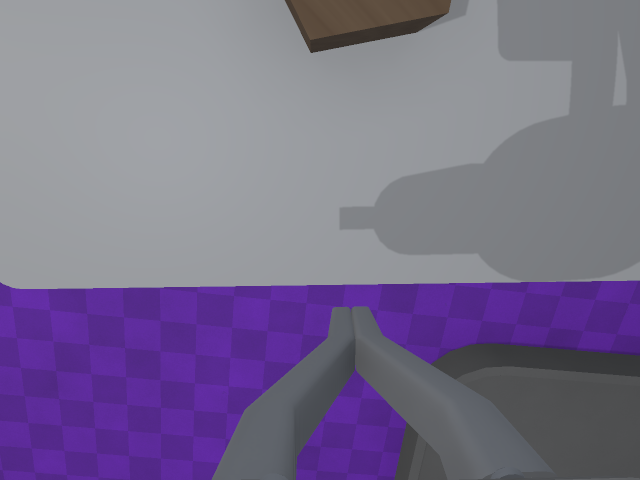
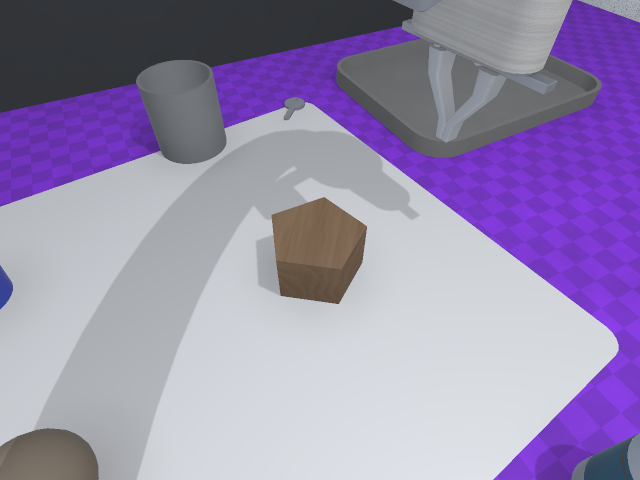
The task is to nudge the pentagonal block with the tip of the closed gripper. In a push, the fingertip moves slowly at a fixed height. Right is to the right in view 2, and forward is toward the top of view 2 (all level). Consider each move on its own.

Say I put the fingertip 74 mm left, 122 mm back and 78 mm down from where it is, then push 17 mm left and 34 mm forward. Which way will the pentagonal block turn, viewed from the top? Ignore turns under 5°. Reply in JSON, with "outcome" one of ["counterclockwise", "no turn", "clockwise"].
{"outcome": "no turn"}

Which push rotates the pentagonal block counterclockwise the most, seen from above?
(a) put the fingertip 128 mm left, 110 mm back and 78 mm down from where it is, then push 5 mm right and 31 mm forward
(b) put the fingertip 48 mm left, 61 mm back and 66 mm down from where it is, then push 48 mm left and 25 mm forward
(b)

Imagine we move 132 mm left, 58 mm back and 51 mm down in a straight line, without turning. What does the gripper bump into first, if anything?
The pentagonal block
